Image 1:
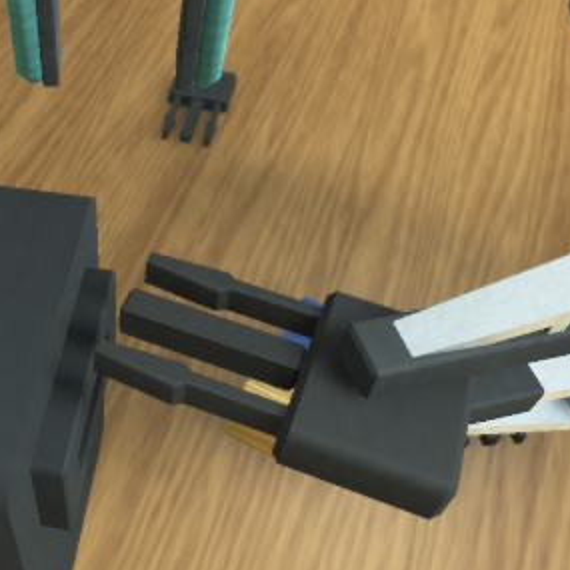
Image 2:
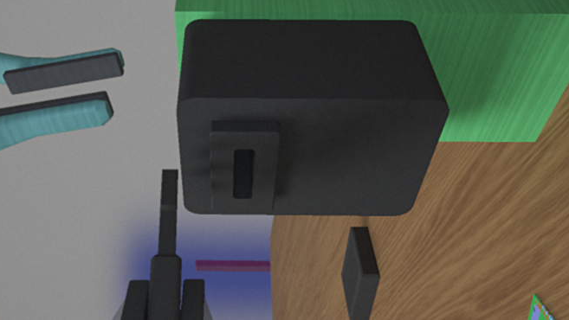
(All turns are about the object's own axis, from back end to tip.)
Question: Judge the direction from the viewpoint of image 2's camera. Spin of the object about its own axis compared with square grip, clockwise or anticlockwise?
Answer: Clockwise
